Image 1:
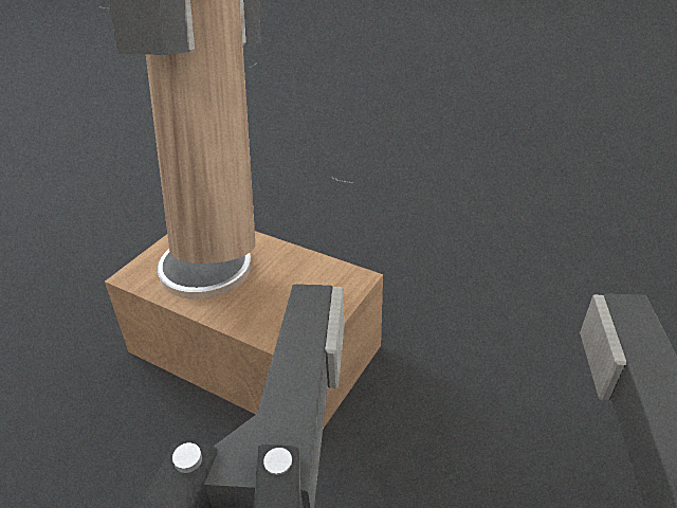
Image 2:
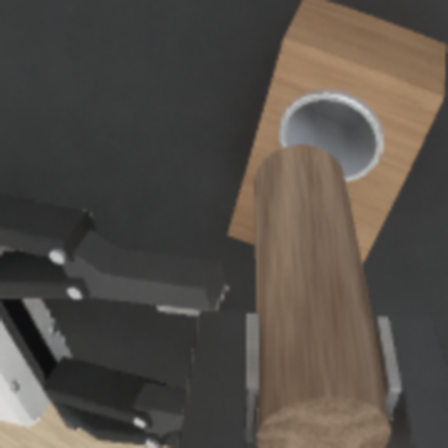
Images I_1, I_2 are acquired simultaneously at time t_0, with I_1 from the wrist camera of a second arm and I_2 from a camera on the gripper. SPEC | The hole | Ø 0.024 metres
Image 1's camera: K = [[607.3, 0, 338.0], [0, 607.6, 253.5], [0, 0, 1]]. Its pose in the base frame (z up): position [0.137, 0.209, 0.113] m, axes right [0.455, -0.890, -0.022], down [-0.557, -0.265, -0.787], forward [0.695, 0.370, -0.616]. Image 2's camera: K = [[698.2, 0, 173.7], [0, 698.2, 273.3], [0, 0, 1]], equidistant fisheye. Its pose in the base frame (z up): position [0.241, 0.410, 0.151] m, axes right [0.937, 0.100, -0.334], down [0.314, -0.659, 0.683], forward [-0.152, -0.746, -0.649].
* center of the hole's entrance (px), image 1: (204, 260)
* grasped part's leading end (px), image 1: (213, 246)
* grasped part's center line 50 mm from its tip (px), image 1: (195, 53)
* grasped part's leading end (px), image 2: (299, 183)
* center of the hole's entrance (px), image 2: (330, 140)
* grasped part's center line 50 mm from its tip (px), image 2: (314, 328)
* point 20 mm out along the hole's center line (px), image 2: (315, 187)
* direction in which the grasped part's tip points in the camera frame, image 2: [0.08, -0.66, 0.75]
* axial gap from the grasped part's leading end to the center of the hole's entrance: 10.5 mm
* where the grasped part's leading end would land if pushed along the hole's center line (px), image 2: (307, 160)
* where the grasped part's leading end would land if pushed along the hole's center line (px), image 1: (218, 276)
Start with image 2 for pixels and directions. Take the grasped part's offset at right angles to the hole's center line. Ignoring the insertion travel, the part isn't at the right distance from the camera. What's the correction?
Bring it closer to the camera.
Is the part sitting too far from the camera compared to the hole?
Yes
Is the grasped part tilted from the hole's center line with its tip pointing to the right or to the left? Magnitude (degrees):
left, 14°
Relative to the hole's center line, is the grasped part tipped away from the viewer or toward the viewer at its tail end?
toward
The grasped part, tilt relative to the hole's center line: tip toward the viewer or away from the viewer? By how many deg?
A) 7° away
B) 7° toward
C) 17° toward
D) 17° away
A
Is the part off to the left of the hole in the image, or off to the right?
It's off to the left.
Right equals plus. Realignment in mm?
4.0 mm
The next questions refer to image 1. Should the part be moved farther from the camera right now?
Yes
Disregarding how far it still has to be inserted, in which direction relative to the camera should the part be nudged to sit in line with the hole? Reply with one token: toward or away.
away
